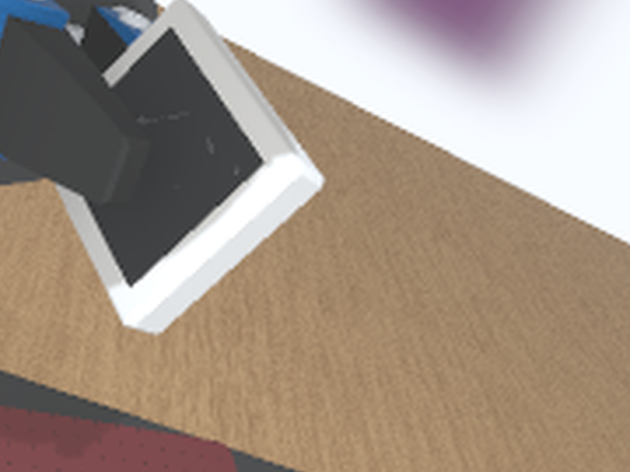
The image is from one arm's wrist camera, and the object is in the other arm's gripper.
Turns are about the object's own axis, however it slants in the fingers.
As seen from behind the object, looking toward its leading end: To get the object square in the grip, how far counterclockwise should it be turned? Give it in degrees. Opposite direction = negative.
-18

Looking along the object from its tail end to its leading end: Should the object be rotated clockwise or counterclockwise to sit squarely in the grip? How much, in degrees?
Clockwise, 18 deg

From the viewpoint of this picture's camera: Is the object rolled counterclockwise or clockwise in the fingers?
Clockwise

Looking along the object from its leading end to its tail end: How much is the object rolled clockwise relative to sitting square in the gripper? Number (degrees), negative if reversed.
18
